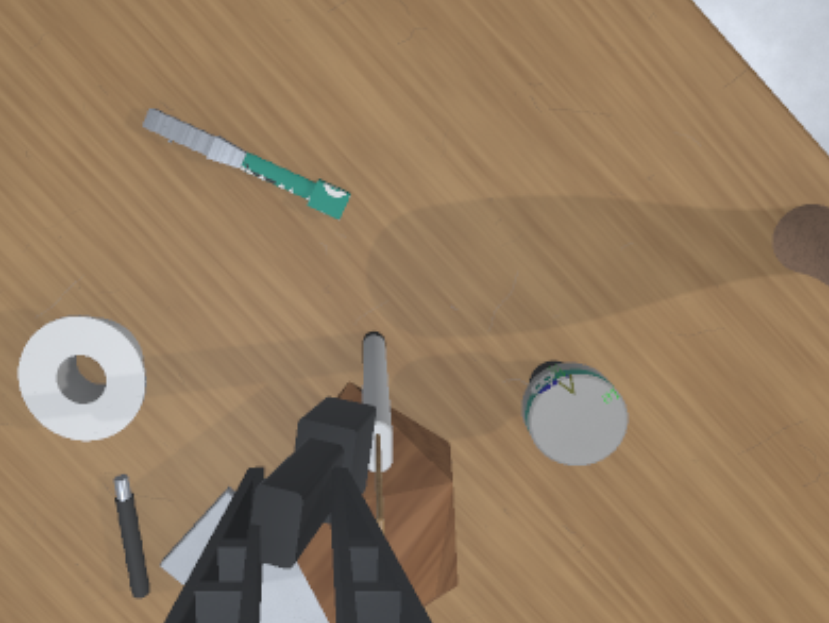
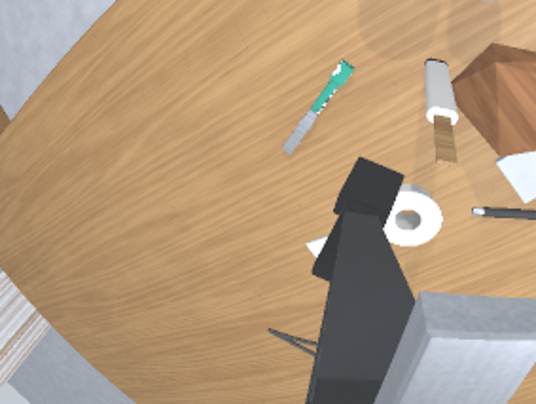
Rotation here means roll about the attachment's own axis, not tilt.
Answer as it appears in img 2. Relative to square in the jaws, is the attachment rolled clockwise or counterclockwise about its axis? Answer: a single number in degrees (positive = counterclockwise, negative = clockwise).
-8
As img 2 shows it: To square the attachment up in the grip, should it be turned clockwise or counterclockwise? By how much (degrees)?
Counterclockwise, 8°
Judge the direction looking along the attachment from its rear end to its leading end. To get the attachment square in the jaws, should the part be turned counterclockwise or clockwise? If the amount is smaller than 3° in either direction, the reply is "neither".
Counterclockwise
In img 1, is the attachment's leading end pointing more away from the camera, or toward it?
Away
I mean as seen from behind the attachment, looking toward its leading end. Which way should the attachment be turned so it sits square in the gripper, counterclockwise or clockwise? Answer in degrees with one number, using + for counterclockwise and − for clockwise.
8
